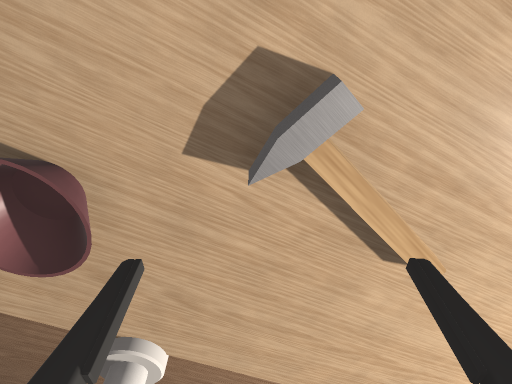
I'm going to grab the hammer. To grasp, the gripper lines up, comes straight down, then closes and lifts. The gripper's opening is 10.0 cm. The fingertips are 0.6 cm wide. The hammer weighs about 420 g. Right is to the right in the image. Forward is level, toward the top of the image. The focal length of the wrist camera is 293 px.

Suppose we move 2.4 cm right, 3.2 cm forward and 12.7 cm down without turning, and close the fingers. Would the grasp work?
No

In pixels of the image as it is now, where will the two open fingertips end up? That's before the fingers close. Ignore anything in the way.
(228, 93) and (374, 92)

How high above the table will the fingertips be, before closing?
1.2 cm

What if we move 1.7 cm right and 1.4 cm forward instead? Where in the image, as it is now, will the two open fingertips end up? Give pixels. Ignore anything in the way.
(184, 235) and (466, 234)

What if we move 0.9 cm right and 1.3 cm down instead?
(176, 240) and (415, 239)

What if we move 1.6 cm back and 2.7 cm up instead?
(126, 358) and (429, 358)

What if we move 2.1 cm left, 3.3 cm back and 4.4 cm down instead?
(142, 247) and (319, 246)

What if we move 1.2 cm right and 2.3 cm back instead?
(183, 302) and (420, 301)

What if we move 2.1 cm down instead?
(159, 228) and (386, 227)

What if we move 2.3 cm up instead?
(119, 317) and (438, 317)
